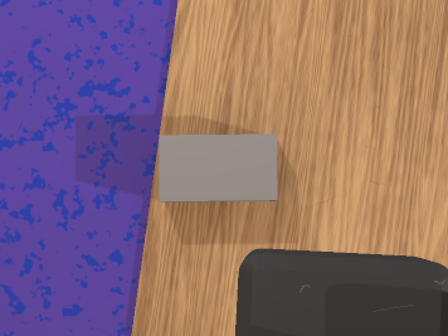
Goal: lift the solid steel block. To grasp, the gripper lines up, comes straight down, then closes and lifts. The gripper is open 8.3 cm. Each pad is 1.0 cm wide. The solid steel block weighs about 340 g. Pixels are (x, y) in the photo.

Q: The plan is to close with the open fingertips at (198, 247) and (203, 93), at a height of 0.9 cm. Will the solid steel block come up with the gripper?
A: Yes.
